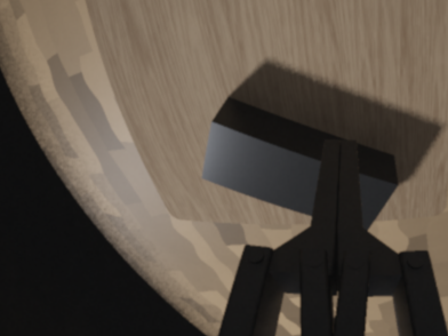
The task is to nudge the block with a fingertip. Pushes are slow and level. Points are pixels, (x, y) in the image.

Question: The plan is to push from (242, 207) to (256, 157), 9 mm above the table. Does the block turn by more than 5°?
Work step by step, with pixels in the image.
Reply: In the image, it goes mostly up.
The center of mass is at (298, 168). Projected to the push's height, it's at (299, 162).
The push's line passes left of the center of mass.
Pushing up, left of the center of mass, turns it clockwise.
Answer: Yes.
